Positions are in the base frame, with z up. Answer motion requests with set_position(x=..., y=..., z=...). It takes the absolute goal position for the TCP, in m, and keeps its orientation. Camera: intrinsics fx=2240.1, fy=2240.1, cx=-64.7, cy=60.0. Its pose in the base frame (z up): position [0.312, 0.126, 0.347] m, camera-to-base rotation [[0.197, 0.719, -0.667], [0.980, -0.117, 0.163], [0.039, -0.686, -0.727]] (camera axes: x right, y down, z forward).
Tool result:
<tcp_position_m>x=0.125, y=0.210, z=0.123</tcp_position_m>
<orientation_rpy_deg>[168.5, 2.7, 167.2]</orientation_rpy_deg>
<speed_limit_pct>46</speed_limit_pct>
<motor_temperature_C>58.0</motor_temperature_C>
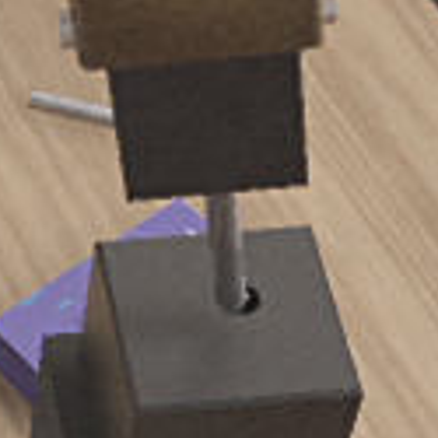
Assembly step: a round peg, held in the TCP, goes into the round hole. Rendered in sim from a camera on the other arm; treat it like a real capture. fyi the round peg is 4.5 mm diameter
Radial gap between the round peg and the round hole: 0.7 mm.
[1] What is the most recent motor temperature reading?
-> 58.0 C
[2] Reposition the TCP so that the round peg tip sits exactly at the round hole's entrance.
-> set_position(x=0.121, y=0.213, z=0.120)
